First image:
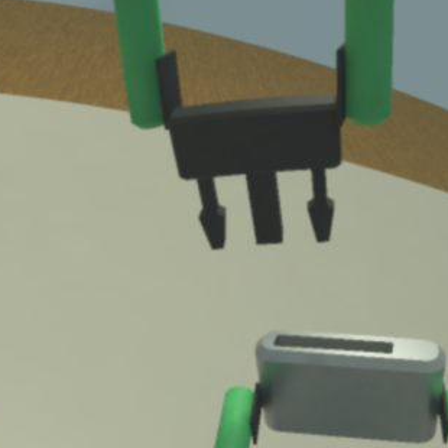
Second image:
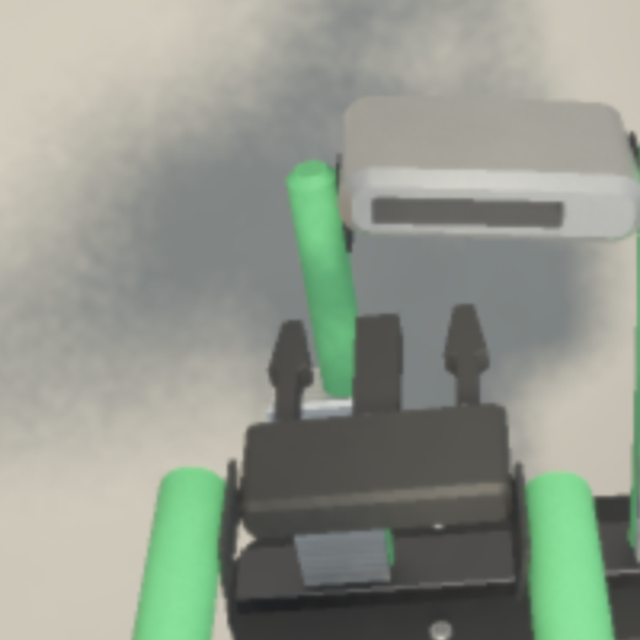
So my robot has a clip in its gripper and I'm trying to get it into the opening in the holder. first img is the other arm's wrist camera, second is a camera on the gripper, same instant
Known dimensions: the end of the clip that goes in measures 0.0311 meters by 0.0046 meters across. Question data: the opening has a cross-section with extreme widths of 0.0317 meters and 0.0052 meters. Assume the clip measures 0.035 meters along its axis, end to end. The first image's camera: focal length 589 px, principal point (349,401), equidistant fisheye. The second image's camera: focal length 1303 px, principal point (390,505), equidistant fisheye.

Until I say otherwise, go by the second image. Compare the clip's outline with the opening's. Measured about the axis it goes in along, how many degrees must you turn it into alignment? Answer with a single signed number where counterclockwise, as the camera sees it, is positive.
-8.8 degrees

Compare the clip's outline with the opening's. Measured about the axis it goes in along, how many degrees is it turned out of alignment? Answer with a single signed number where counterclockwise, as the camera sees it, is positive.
+8.8 degrees

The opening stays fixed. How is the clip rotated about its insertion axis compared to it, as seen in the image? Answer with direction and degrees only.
counterclockwise 8.8 degrees

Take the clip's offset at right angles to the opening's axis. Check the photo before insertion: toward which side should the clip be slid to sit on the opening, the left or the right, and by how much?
The right, 14.3 mm

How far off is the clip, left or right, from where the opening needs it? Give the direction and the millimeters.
14.3 mm left

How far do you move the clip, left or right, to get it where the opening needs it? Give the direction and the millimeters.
14.3 mm right

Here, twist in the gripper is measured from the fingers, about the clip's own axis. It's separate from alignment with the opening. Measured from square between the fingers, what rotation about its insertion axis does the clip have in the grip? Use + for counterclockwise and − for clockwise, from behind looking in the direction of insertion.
8.9°

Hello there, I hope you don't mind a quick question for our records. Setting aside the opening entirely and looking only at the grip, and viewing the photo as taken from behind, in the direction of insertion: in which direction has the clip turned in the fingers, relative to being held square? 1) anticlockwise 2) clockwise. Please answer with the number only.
1

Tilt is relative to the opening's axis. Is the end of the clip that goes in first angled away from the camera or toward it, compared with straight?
toward

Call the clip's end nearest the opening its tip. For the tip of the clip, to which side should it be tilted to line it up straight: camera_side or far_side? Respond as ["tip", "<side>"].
["tip", "far_side"]
